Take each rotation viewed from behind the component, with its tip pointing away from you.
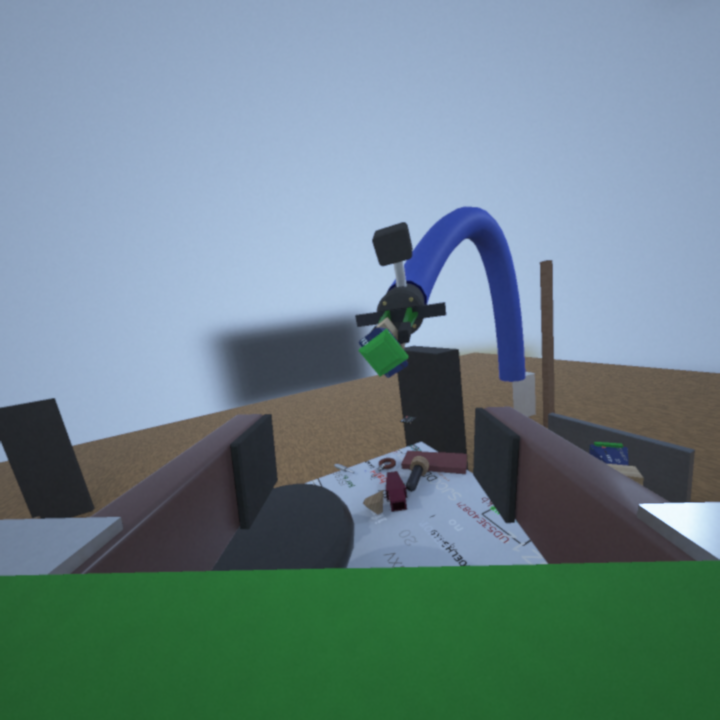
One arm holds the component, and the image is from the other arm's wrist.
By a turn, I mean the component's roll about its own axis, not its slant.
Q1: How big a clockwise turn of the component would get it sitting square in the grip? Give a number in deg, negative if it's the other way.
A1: -30
